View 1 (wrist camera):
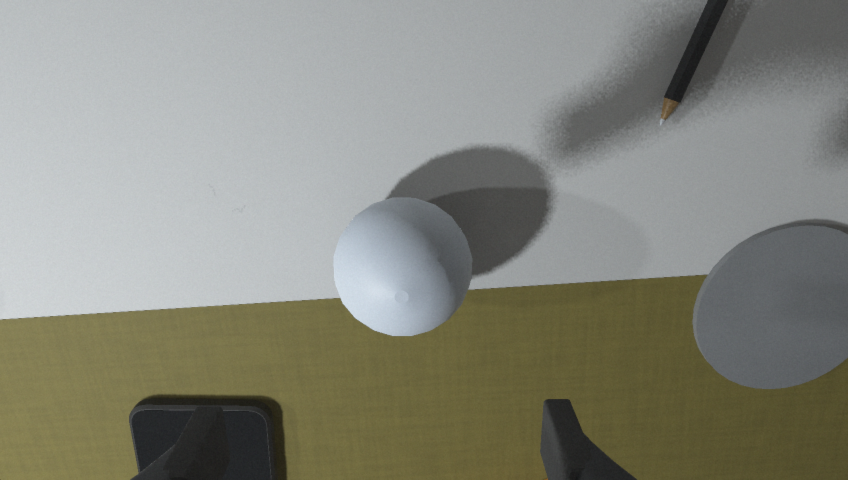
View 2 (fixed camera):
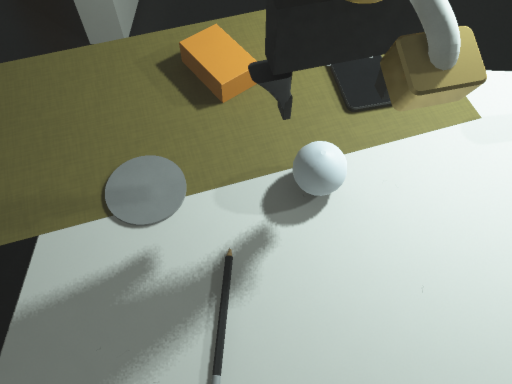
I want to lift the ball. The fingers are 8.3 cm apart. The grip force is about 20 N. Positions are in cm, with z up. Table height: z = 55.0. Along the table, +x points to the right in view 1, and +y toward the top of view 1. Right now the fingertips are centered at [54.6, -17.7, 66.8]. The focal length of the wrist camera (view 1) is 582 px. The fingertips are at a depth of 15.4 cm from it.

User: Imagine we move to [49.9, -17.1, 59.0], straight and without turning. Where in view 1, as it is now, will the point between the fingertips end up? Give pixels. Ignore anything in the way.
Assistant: [272, 285]

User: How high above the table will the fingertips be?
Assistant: 4.0 cm

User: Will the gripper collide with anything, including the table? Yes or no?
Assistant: Yes
